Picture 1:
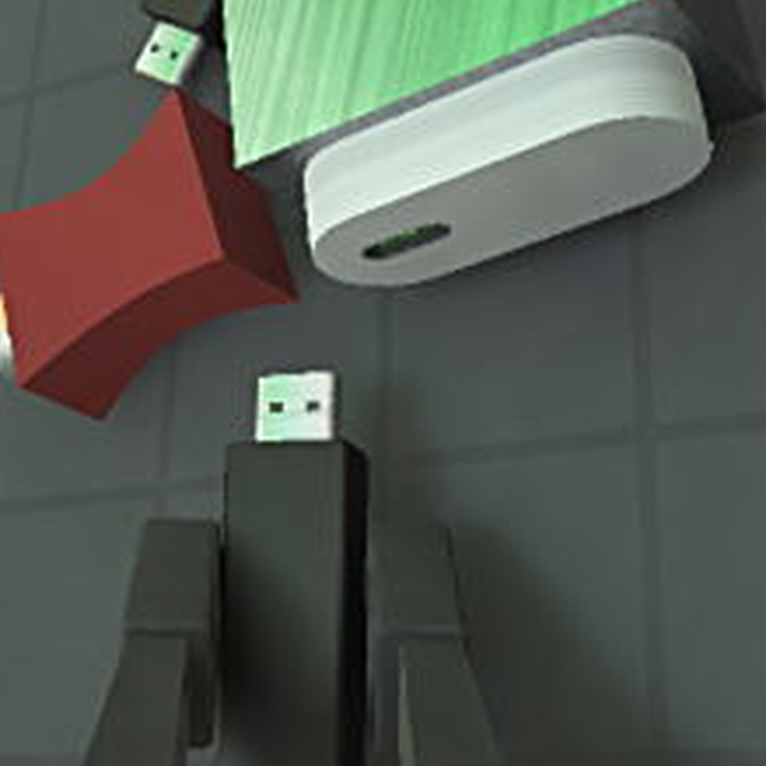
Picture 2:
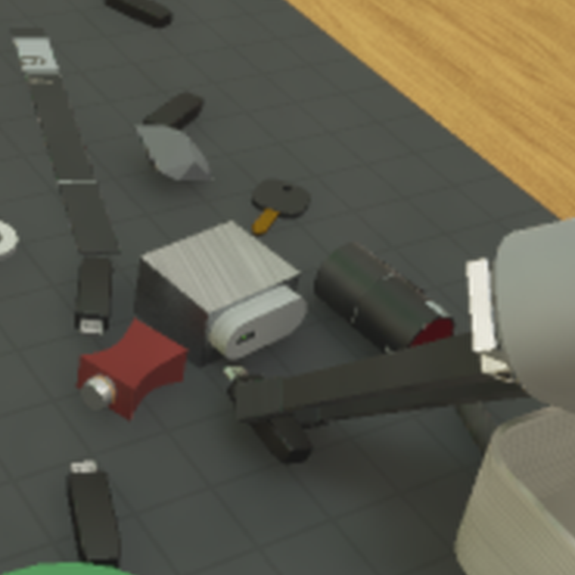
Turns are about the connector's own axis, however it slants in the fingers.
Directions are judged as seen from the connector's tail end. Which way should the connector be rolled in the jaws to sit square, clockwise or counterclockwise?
clockwise

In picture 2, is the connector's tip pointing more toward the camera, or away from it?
away

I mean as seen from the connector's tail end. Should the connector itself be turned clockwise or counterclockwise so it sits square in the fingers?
clockwise

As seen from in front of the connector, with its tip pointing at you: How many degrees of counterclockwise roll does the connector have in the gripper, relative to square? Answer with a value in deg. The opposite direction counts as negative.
-18
